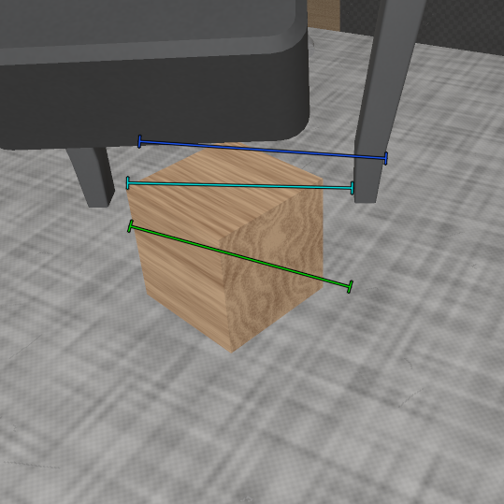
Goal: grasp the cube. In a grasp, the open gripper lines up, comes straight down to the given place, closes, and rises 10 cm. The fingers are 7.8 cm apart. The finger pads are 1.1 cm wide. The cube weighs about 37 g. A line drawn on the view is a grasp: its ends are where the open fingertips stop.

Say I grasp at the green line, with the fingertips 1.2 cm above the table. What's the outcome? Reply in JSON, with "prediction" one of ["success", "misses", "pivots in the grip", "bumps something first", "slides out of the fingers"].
{"prediction": "success"}
